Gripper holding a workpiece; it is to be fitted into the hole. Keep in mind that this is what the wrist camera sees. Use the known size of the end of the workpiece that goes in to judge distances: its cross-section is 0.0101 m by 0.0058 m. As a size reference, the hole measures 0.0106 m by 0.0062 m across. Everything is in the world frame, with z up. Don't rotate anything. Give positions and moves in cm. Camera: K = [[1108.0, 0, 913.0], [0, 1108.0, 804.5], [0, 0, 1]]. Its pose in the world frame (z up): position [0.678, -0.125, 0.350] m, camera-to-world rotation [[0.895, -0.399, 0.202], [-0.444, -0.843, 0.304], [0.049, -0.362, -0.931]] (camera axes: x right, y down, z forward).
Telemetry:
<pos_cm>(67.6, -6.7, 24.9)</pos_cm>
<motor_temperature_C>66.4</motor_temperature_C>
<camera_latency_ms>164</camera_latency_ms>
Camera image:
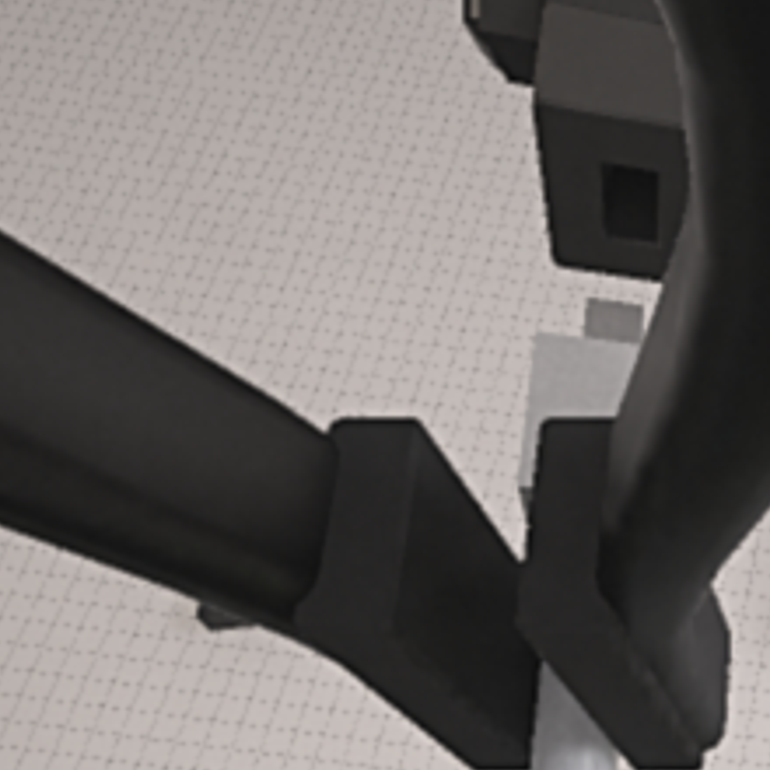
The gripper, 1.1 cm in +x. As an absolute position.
(68.7, -6.7, 24.9)
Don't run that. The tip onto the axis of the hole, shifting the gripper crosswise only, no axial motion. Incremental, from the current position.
(0.0, 0.0, 0.0)
